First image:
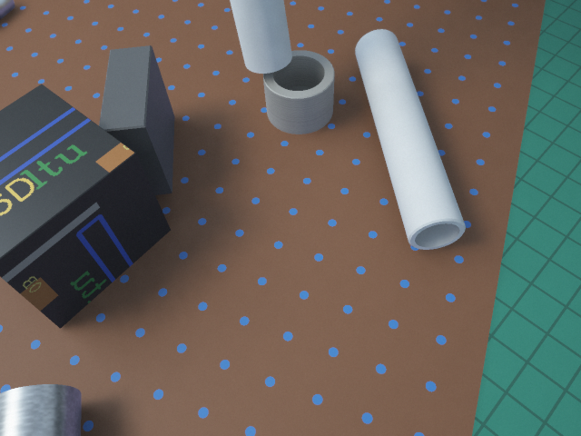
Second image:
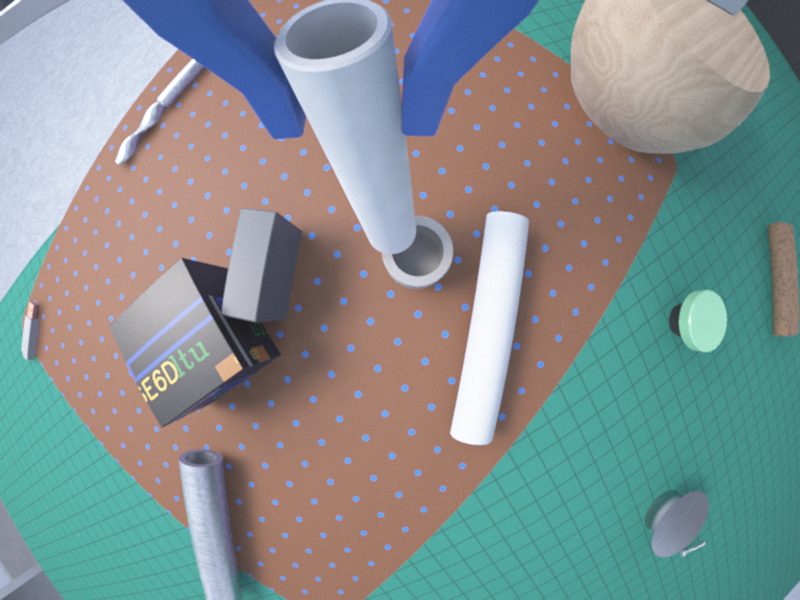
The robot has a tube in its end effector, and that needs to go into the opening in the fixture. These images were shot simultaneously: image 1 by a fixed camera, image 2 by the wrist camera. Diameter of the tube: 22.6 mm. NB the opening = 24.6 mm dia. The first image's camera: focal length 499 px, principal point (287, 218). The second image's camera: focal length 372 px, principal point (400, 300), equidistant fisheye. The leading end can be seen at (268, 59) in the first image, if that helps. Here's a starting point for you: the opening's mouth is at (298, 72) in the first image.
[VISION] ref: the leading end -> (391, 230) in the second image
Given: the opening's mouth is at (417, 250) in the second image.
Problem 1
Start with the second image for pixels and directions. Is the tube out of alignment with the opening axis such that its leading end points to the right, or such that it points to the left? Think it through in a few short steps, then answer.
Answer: Leading end at (391, 230)
50 mm back along its center line: (377, 181)
If it were straight, that would be at (386, 200)
The difference has a component of 9.4 px to the left
At about 3.0 px/mm, that's 9.4 / 3.0 = 3.1 mm
Its rear end leans asin(3.1 / 50) = 4° that way, so its leading end points to the right
Answer: right

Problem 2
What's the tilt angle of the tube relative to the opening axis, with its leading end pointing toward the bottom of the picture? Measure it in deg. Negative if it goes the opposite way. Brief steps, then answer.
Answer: Leading end at (391, 230)
50 mm back along its center line: (377, 181)
If it were straight, that would be at (386, 200)
The difference has a component of 19.0 px toward the top of the picture
At about 2.81 px/mm, that's 19.0 / 2.81 = 6.8 mm
Its rear end leans asin(6.8 / 50) = 8° that way, so its leading end points toward the bottom of the picture
Answer: 8

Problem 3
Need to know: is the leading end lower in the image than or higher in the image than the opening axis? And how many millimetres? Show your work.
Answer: Leading end at (391, 230), opening at (417, 250)
Gap along the axis ≈ 4.4 mm
Pushed straight in, it lands at (392, 232)
Its miss has a component of 17.9 px toward the top of the picture
Scale that way ≈ 2.08 px/mm
Offset = 17.9 / 2.08 = 8.6 mm
Answer: higher, 8.6 mm
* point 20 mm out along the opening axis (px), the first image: (297, 36)
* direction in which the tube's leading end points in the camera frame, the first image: [0.14, 0.64, 0.76]
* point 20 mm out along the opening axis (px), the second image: (419, 243)
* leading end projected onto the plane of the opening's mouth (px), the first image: (269, 66)

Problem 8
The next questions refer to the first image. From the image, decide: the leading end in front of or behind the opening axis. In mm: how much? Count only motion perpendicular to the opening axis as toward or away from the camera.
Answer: behind, 5.7 mm

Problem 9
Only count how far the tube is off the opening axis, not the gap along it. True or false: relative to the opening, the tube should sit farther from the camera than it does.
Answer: False
